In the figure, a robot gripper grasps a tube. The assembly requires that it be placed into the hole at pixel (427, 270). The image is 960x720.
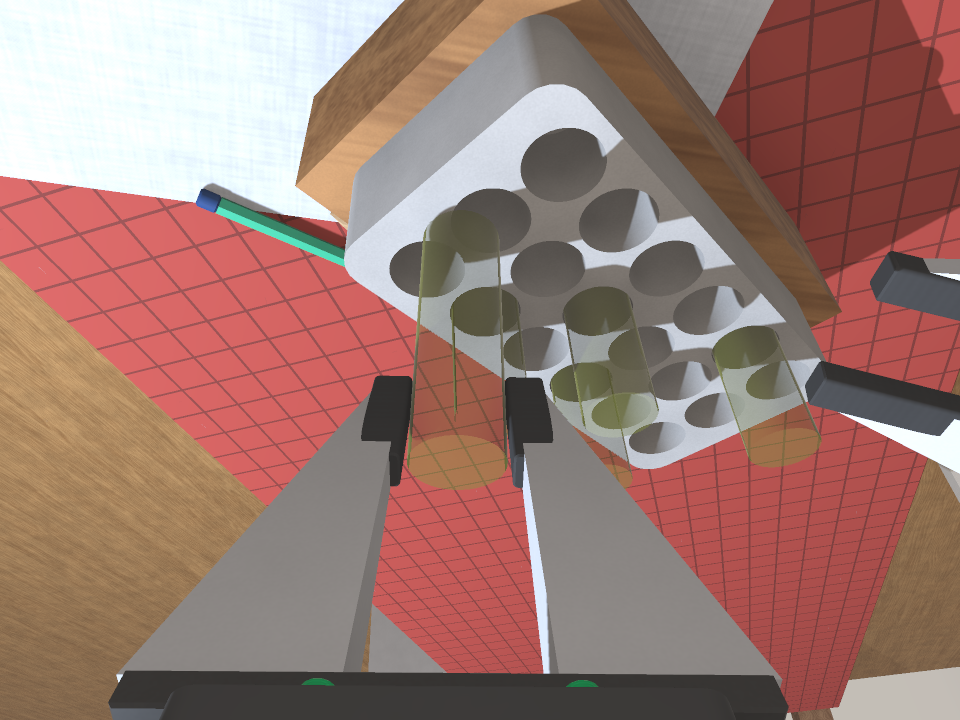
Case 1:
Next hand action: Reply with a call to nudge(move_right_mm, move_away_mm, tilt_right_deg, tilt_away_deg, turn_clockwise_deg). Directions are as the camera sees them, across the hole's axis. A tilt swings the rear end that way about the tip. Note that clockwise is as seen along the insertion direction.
nudge(-11.8, 15.3, 2, 0, 0)

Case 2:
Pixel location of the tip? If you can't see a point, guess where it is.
[461, 239]

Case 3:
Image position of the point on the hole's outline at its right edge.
[465, 269]

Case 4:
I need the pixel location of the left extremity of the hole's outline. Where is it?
[389, 271]

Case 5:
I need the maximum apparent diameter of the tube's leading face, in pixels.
68 px

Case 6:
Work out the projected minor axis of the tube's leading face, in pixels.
53 px

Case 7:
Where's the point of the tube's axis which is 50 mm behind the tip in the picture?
[459, 351]

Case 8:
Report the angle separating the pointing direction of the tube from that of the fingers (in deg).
25°

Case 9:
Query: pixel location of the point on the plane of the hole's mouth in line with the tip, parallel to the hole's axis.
[461, 235]

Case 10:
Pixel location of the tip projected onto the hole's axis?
[427, 273]
